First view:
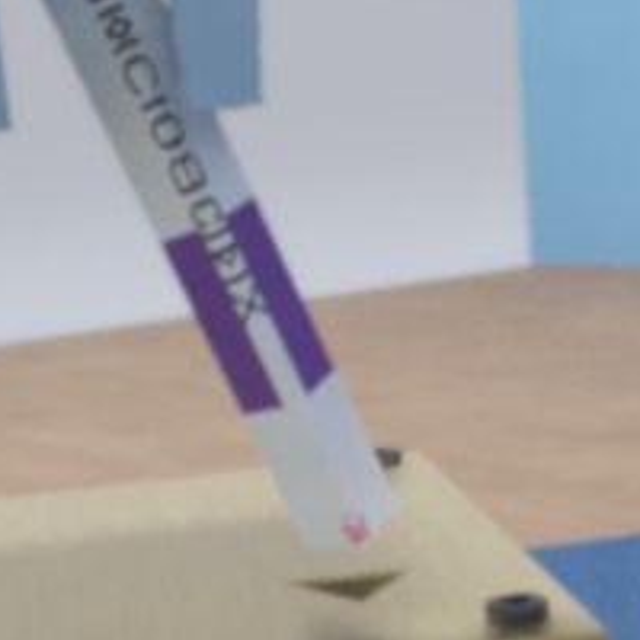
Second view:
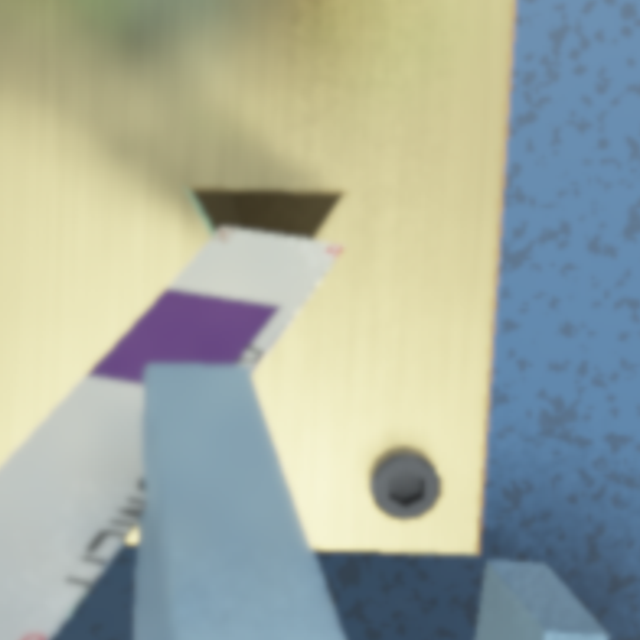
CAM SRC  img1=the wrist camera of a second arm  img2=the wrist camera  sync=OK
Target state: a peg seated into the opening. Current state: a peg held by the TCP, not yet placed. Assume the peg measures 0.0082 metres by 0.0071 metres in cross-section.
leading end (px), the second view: [281, 271]
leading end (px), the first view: [357, 533]
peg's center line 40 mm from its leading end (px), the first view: [130, 56]
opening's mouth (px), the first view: [351, 583]
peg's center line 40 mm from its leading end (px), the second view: [73, 526]
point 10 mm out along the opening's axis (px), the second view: [280, 288]
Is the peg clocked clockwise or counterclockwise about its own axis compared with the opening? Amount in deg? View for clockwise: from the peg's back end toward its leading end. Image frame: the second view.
0°
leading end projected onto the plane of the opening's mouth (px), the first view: [361, 585]
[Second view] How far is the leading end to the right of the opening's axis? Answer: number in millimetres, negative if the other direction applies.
0.4
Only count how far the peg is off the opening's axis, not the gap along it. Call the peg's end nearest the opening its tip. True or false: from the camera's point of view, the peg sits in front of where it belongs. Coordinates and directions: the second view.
False
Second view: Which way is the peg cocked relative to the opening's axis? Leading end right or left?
right
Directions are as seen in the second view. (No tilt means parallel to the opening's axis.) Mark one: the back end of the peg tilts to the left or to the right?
left
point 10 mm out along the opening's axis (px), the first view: [341, 461]
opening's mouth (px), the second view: [266, 235]
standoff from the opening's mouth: 4.3 mm
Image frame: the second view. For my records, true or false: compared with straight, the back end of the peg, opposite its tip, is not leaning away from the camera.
True
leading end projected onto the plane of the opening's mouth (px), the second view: [275, 249]
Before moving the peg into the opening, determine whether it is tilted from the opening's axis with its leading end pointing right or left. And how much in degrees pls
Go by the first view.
right, 20°
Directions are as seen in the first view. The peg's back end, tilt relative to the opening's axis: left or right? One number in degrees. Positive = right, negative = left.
-20
